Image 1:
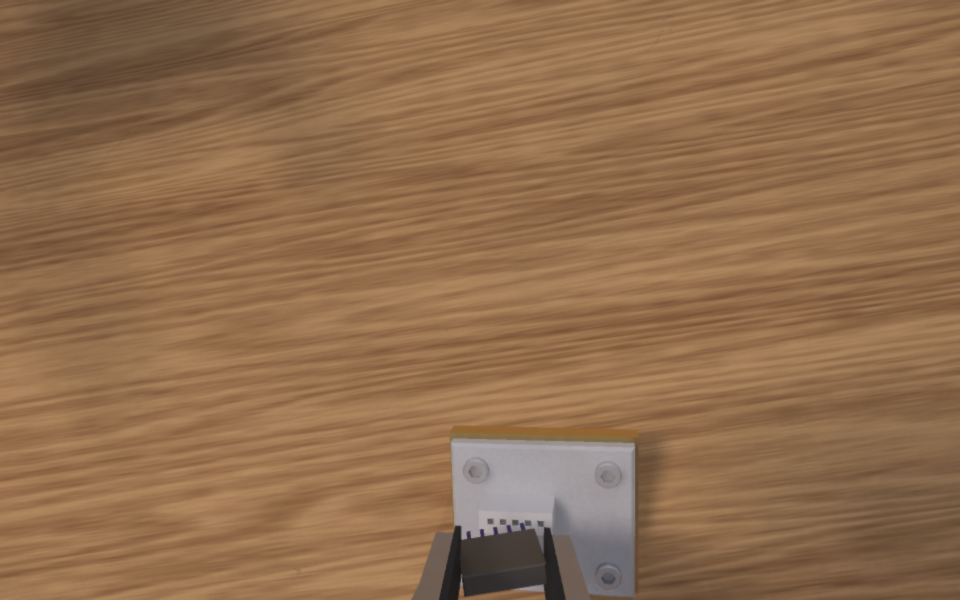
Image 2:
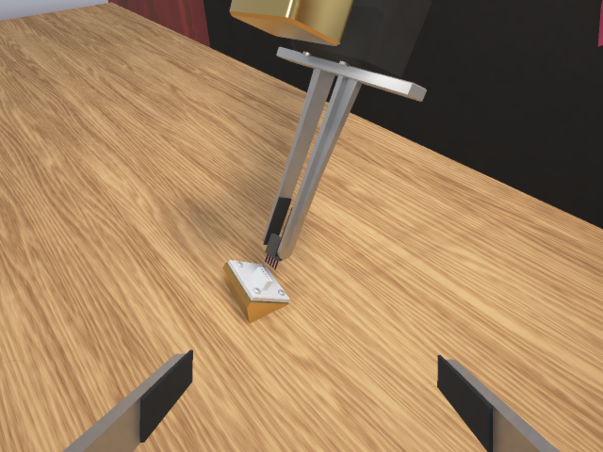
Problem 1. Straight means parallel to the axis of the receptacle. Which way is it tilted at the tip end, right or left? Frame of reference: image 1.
left

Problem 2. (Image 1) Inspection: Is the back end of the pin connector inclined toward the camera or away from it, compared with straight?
The back end is inclined 8° toward the camera.

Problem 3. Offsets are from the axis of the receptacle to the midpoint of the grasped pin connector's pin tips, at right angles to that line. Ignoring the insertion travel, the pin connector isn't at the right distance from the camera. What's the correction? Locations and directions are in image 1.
Move it farther from the camera.

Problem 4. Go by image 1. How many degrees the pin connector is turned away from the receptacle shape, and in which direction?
6° counterclockwise

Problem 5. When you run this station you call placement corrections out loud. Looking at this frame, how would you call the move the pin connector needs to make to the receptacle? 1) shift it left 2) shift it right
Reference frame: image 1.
2

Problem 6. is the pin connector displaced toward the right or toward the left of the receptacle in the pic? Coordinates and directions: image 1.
toward the left

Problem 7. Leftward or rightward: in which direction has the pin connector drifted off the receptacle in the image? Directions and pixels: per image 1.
Leftward

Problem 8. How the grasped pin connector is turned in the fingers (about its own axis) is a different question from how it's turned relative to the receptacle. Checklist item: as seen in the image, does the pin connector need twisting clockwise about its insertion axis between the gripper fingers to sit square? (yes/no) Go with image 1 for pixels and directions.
Yes

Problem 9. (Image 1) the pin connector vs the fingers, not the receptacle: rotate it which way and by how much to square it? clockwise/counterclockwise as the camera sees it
clockwise, 8°
